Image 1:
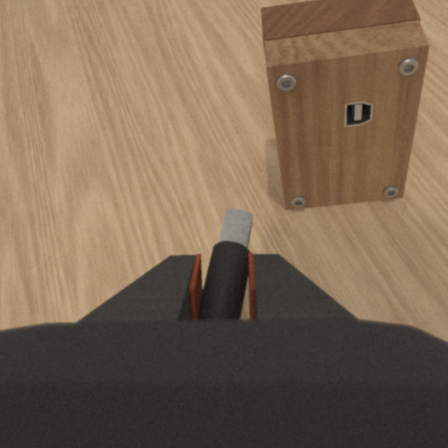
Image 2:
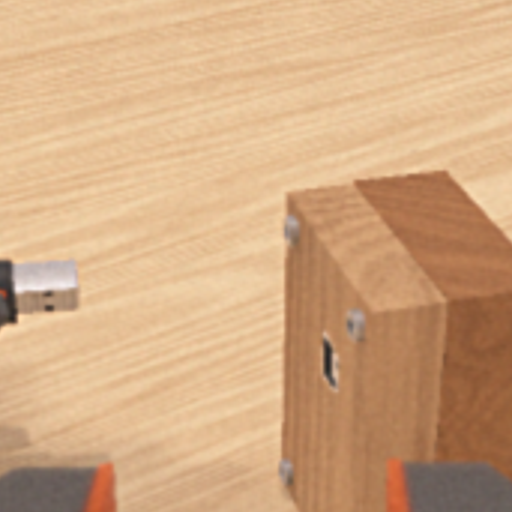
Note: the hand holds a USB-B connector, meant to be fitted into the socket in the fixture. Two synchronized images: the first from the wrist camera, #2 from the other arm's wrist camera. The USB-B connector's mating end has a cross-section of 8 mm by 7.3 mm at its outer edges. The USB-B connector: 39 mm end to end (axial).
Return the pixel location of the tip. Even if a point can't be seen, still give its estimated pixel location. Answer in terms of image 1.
[239, 217]
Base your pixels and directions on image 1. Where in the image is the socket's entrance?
[358, 113]
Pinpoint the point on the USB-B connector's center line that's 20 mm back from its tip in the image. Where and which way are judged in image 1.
[226, 279]
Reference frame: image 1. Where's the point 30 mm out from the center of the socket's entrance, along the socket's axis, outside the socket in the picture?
[374, 182]
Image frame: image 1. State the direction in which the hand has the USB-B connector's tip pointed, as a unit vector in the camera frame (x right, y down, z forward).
[0.14, -0.83, 0.54]
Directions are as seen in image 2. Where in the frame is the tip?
[78, 287]
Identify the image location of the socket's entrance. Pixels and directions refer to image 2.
[330, 364]
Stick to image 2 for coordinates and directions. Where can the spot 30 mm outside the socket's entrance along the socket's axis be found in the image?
[169, 389]
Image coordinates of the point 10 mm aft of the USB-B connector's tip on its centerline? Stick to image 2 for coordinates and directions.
[25, 290]
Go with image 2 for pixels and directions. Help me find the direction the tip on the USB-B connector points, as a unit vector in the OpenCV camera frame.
[0.99, -0.08, 0.15]
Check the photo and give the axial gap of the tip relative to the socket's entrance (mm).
38
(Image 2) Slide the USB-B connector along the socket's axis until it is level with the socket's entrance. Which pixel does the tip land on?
[267, 262]
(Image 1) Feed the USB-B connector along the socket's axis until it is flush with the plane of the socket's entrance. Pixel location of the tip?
[239, 126]
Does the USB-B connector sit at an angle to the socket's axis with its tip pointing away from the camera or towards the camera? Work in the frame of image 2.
towards
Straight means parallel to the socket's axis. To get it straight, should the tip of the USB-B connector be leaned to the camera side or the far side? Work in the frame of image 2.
Lean it 10° to the far side.
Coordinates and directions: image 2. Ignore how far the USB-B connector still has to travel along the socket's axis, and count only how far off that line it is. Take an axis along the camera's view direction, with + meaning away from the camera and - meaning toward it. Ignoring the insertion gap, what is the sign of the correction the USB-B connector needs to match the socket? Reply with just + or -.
-
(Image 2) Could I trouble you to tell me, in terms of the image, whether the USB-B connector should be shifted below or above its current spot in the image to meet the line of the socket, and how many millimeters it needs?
Below, 21 mm
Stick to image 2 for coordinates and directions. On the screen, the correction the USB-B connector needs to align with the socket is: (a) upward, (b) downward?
(b) downward
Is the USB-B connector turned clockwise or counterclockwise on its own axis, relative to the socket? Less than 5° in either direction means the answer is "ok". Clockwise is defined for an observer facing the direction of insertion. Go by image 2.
clockwise
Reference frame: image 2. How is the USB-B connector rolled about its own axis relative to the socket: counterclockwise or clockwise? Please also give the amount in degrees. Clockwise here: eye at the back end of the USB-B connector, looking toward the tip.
9° clockwise
